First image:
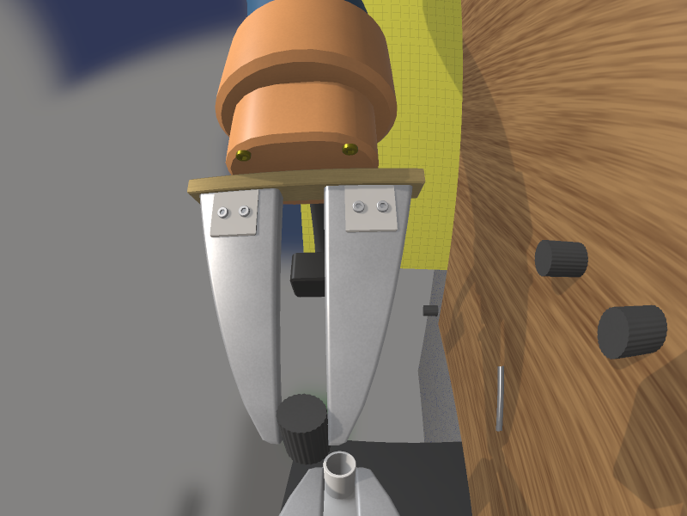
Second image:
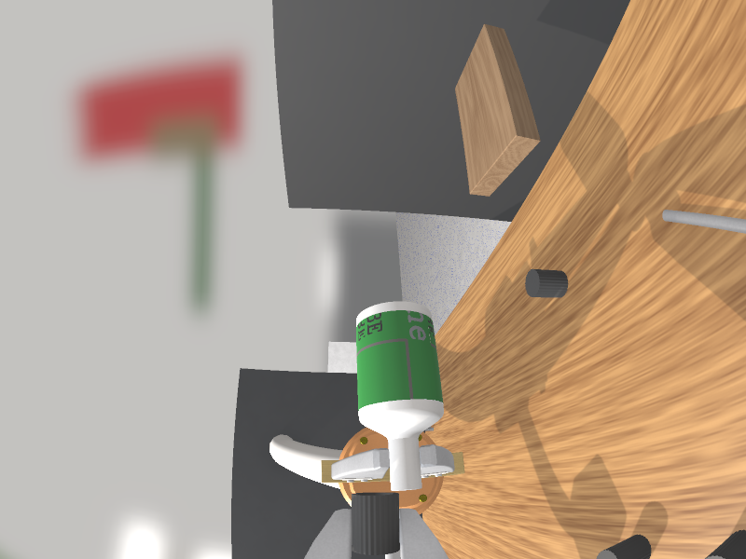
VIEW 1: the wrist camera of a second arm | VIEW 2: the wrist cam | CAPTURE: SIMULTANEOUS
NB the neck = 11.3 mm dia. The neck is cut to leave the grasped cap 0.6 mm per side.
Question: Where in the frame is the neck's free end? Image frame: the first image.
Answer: [339, 463]
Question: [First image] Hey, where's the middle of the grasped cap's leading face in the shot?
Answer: [308, 446]
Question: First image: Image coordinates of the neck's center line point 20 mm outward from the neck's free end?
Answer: [339, 431]
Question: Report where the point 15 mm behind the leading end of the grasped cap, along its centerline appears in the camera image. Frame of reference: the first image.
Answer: [303, 422]
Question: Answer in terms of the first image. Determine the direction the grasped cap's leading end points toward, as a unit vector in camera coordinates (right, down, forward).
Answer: [0.02, 0.90, 0.43]
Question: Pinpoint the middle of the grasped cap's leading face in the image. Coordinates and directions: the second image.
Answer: [375, 493]
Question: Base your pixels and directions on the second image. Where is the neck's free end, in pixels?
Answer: [406, 489]
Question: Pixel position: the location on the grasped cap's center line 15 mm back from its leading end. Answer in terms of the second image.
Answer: [375, 534]
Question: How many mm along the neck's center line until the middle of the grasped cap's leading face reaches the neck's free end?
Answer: 1 mm
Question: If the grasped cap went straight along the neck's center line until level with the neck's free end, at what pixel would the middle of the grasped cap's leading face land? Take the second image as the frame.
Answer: [375, 492]
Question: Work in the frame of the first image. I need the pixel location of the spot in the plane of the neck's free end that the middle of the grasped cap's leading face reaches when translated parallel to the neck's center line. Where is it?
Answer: [308, 446]
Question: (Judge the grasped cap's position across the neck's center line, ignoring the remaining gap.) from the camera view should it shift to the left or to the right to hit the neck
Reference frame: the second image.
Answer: to the right
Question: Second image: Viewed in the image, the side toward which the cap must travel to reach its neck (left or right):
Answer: Right
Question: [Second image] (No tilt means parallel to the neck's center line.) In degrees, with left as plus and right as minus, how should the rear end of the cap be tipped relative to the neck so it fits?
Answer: -2°
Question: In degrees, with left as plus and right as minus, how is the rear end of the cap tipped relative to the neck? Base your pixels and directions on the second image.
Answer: +2°
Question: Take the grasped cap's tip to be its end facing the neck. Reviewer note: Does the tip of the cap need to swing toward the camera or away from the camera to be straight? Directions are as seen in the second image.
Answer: The tip needs to swing 2° away from the camera.
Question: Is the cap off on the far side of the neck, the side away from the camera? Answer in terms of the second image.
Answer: No
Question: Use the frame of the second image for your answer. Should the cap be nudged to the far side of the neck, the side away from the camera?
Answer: Yes
